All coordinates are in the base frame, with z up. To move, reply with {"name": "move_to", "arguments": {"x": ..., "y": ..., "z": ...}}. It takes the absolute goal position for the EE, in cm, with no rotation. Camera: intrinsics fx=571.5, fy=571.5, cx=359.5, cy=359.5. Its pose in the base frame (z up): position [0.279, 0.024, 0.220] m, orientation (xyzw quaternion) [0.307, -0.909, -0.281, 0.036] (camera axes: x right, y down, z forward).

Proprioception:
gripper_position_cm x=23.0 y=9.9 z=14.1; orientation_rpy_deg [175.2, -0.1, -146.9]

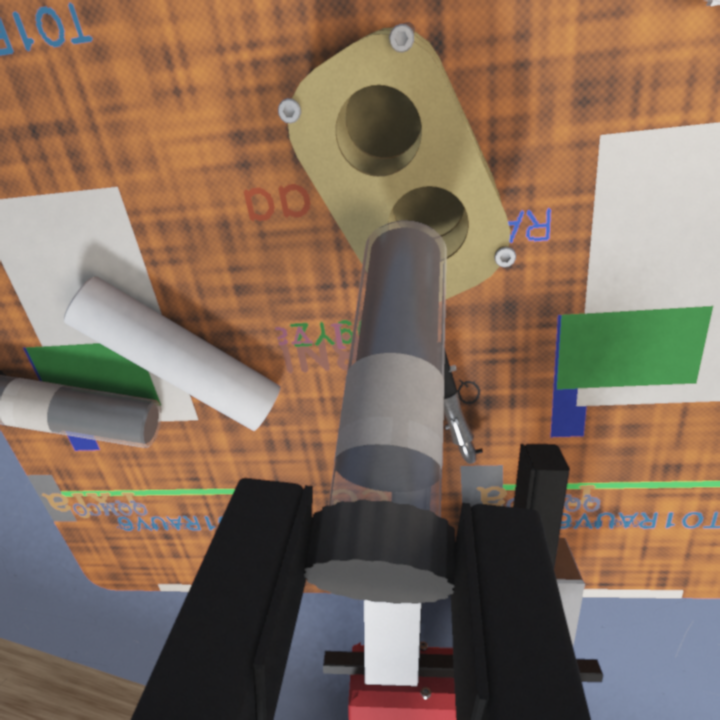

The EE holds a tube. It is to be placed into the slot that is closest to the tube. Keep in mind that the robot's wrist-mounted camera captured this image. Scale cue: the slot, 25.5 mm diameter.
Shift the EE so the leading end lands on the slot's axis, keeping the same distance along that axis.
{"name": "move_to", "arguments": {"x": 22.5, "y": 9.5, "z": 14.1}}

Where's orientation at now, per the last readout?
[175.2, -0.1, -146.9]
